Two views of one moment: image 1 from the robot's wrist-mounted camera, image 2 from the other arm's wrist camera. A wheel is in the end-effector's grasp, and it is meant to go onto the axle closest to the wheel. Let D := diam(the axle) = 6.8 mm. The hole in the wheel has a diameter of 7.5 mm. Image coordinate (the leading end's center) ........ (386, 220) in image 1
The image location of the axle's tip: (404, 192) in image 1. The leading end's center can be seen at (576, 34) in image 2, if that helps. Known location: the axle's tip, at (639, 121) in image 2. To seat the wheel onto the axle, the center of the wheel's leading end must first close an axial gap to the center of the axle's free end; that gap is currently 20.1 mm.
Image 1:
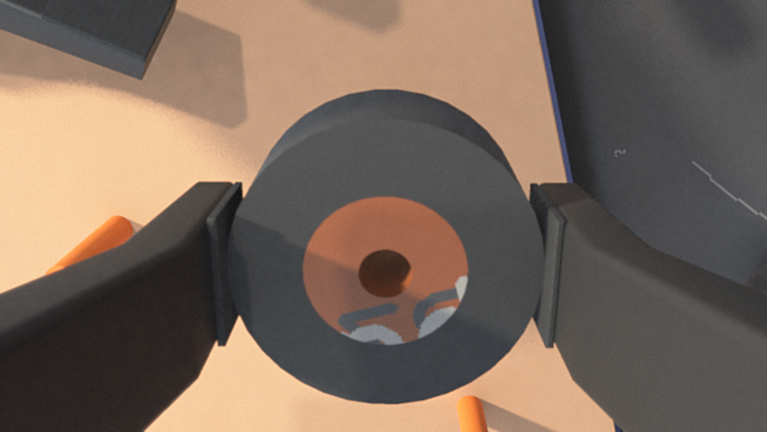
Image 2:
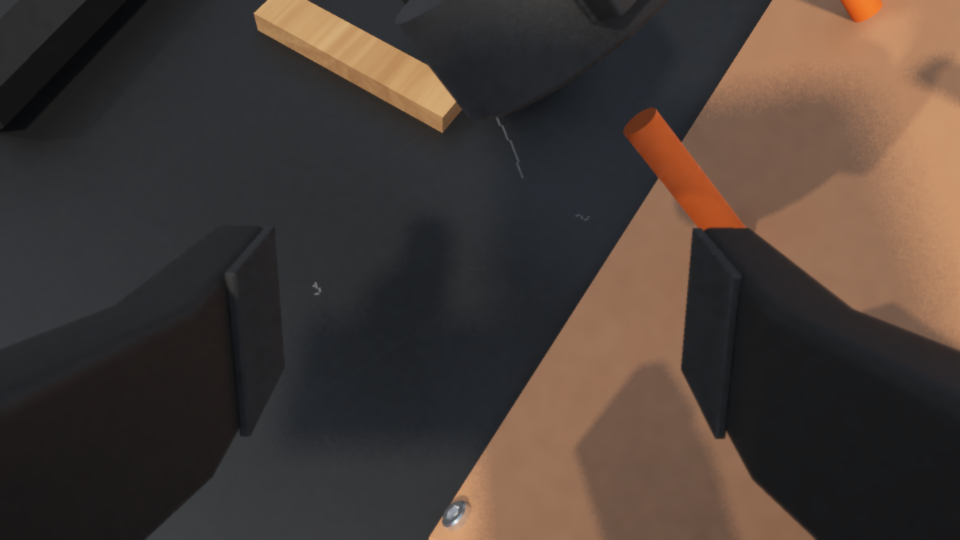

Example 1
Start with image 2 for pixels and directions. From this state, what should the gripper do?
Tilt the wheel's rear end 3 degrees left, pivoting on its leading end. Shift the wheel 3.6 mm away from the camera. Then push it straight on.
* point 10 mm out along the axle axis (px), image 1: (406, 209)
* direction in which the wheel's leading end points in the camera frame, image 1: [0.01, -0.38, 0.93]
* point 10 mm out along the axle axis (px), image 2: (605, 77)
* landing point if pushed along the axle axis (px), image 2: (646, 125)
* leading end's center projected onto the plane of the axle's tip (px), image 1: (386, 186)

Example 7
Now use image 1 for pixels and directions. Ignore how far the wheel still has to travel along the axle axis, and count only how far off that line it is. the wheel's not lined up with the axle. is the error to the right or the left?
to the left
